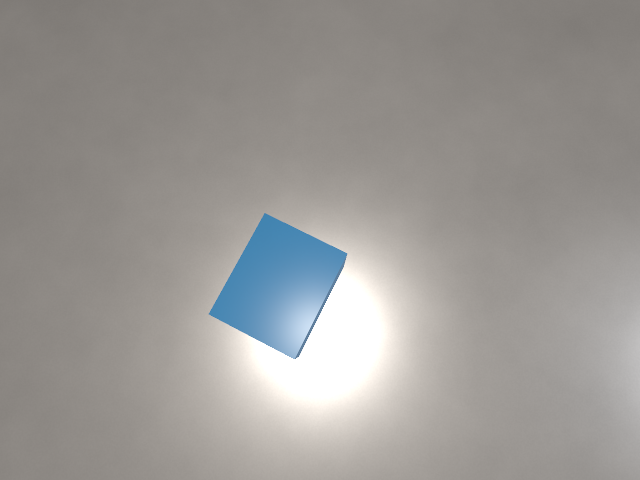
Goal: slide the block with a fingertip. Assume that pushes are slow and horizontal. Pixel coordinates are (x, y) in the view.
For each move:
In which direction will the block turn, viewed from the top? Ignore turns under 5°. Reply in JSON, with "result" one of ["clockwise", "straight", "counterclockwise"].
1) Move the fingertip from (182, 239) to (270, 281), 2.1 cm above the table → {"result": "straight"}
